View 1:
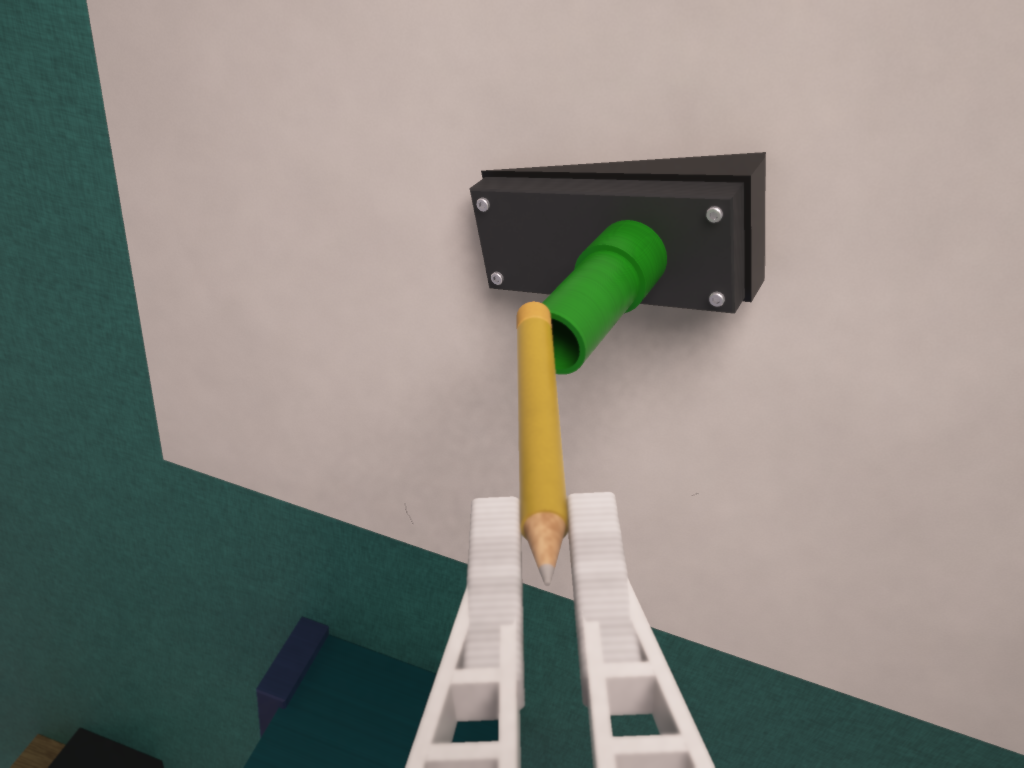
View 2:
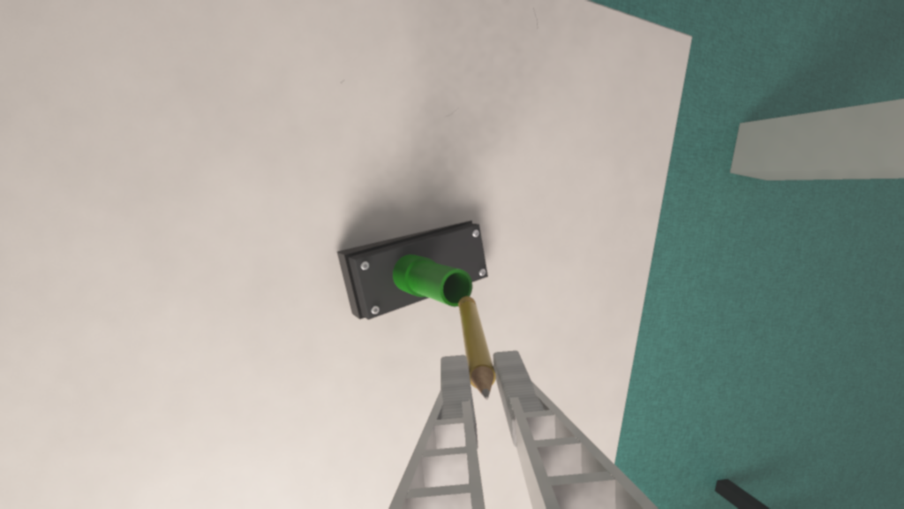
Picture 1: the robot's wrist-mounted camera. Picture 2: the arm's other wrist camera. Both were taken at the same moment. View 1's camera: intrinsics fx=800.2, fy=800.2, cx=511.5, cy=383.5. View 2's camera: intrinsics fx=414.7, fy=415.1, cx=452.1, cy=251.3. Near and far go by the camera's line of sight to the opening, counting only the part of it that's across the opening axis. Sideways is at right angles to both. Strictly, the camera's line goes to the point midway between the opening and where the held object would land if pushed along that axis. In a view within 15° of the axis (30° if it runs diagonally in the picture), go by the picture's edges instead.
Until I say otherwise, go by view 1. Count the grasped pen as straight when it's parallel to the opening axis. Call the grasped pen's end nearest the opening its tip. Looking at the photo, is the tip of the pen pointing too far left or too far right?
It's pointing too far left.
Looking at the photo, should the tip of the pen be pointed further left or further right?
It should be pointed further right.
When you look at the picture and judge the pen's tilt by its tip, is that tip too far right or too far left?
The tip is too far left.
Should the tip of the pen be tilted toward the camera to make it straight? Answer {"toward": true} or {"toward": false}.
{"toward": true}
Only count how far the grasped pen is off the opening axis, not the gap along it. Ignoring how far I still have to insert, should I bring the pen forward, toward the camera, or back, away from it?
I should bring it back.
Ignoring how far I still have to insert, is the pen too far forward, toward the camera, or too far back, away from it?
It's too far forward.
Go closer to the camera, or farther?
Farther.
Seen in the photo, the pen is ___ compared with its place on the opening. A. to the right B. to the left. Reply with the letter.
B
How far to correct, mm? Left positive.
-9.5 mm
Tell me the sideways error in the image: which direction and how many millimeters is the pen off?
Left, 9.5 mm
